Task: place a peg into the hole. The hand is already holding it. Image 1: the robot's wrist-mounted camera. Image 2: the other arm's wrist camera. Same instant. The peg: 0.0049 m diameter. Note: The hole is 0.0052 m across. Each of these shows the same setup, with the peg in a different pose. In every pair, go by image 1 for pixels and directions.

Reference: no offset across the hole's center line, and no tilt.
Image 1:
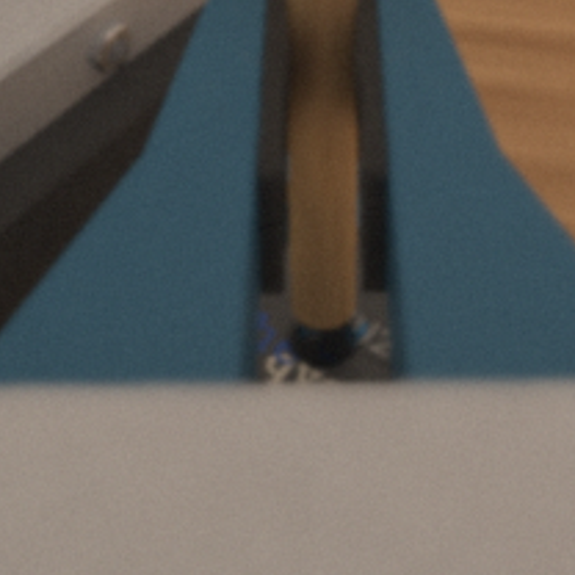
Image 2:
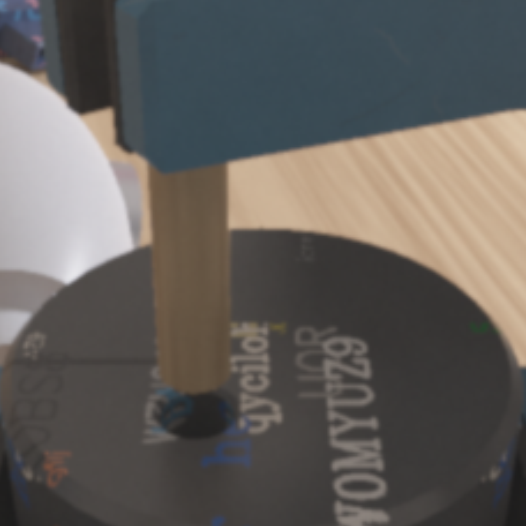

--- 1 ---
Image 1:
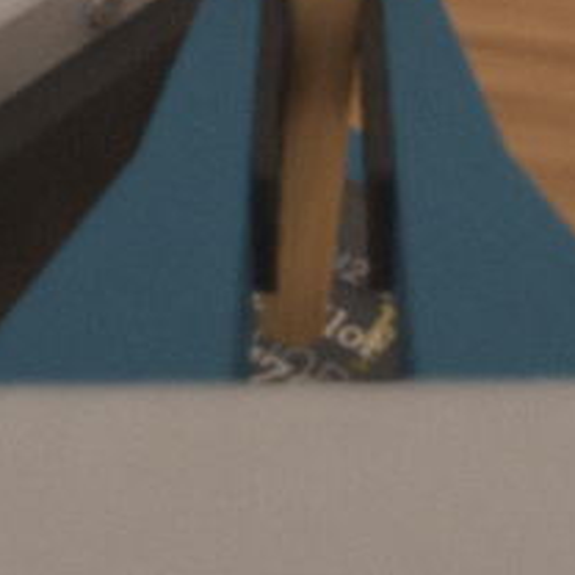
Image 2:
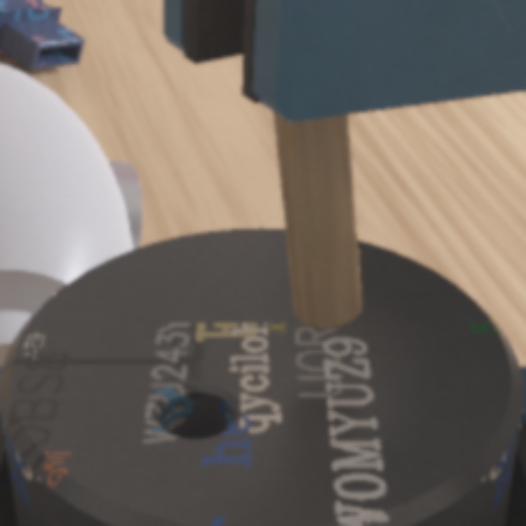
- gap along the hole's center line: 4.1 mm

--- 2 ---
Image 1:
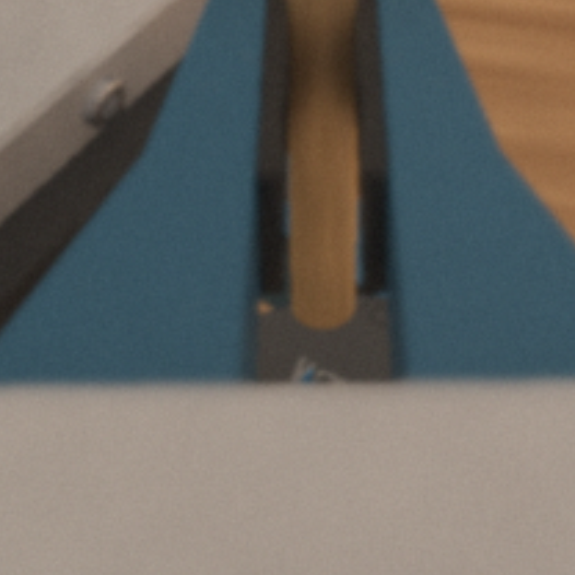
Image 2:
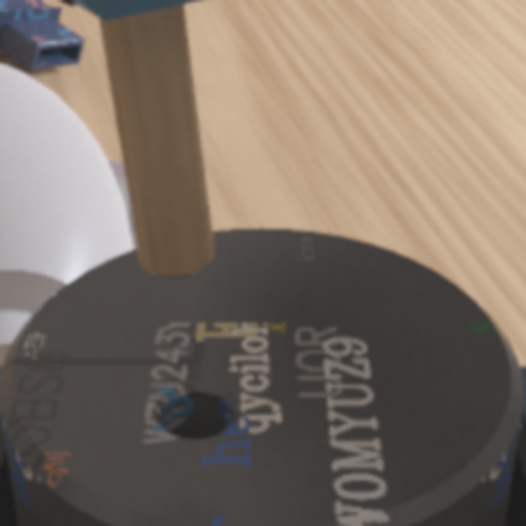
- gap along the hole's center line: 11.7 mm

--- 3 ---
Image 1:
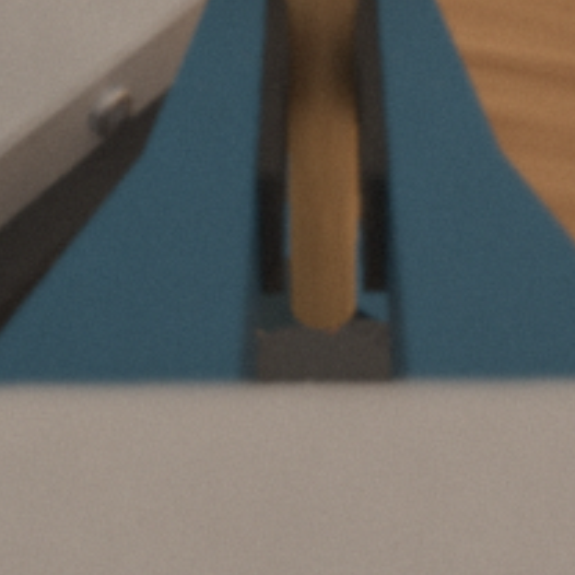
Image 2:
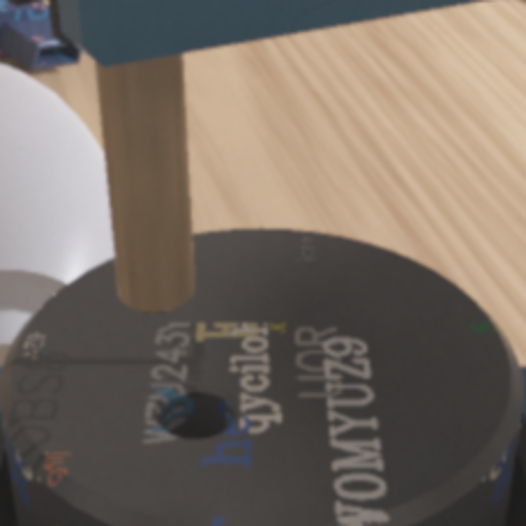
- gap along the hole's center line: 10.6 mm
